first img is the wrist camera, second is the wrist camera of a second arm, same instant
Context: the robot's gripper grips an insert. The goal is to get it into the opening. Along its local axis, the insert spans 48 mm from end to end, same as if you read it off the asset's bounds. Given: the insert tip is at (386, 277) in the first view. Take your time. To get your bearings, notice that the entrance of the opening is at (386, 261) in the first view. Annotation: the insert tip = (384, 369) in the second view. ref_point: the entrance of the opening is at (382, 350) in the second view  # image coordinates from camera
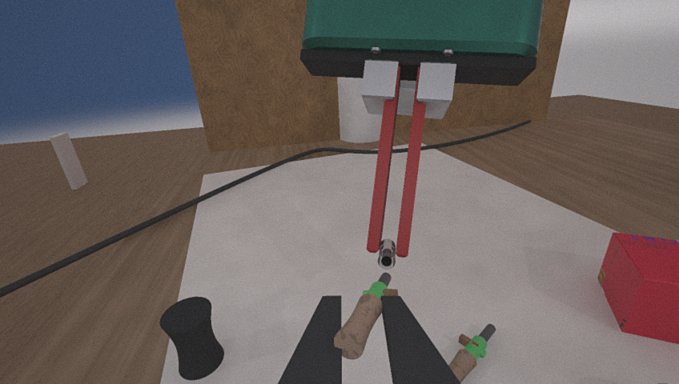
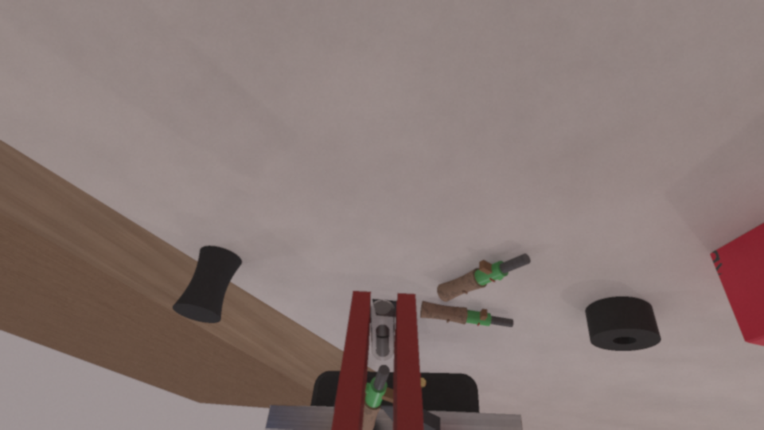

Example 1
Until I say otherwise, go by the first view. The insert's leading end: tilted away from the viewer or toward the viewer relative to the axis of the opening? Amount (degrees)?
toward, 1.5°
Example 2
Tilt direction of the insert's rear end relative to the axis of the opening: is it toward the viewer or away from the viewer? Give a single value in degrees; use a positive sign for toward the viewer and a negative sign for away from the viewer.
-1.5
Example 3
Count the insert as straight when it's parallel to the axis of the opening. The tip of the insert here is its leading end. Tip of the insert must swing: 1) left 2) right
1
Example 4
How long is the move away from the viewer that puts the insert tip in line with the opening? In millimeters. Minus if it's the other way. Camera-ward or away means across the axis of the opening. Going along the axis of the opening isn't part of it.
-1.6
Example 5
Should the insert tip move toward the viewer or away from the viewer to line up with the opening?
toward
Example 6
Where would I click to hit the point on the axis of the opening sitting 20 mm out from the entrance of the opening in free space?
(385, 278)
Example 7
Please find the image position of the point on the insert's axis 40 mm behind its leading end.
(357, 329)
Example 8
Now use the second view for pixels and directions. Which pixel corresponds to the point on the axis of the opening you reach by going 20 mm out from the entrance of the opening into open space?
(383, 380)
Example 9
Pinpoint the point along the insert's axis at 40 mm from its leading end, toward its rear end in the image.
(367, 415)
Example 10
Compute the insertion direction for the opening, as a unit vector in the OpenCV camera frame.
[-0.01, -0.79, -0.61]
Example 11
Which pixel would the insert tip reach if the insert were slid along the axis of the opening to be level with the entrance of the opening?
(384, 347)
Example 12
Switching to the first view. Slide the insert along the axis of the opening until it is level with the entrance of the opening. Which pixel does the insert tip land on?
(387, 264)
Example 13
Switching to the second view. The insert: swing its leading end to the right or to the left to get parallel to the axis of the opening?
left
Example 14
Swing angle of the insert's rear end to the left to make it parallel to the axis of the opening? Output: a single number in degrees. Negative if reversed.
-11.0
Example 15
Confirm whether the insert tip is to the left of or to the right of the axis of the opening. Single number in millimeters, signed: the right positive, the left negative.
0.5
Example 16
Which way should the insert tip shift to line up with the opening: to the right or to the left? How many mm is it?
left, 0.5 mm
